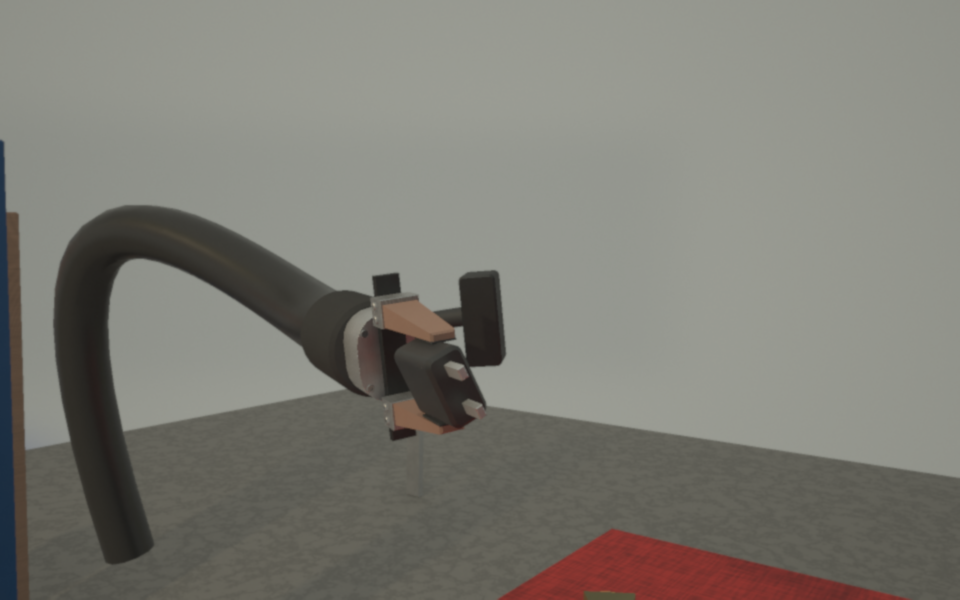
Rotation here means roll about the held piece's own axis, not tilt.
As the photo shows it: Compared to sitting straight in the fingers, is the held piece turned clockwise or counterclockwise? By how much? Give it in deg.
19° counterclockwise
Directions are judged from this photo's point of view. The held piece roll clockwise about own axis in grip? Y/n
No
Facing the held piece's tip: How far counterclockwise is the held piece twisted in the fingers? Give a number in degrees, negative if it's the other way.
19
